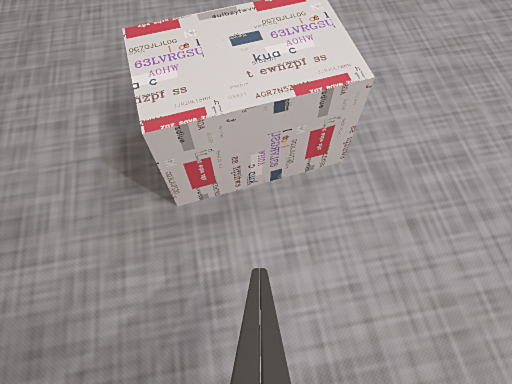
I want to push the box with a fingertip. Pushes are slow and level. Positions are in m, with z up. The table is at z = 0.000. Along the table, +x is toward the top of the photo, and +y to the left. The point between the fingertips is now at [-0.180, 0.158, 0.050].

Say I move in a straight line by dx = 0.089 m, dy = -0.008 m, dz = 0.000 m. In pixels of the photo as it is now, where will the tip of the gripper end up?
[276, 82]

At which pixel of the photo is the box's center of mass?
[245, 102]

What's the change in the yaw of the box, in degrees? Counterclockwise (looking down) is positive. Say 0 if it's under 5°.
19

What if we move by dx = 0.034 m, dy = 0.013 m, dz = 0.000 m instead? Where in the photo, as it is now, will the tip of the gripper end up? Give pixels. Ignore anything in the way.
[224, 187]

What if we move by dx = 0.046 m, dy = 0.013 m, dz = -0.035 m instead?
[232, 199]
